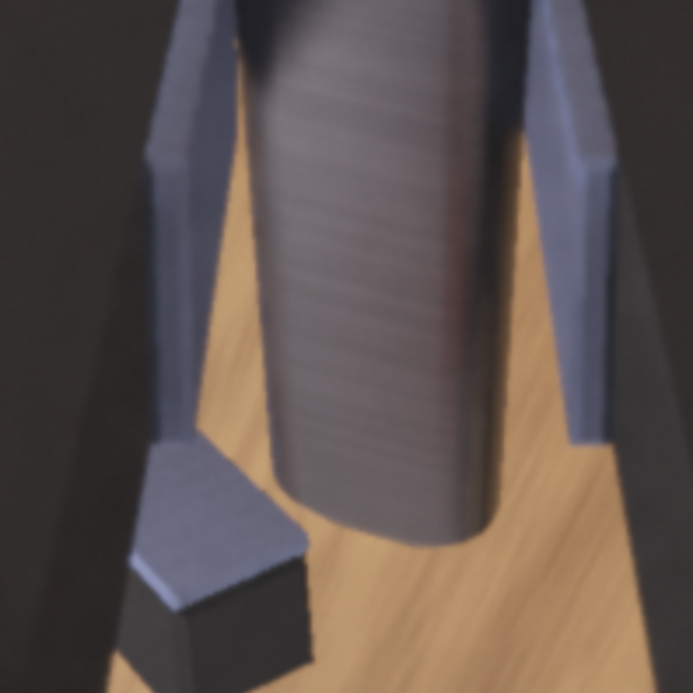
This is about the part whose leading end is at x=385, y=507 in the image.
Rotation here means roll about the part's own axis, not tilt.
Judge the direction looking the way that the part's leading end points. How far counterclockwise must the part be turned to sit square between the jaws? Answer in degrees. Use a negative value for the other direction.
17
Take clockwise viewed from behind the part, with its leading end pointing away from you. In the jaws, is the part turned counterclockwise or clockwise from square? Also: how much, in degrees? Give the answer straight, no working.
clockwise, 17°
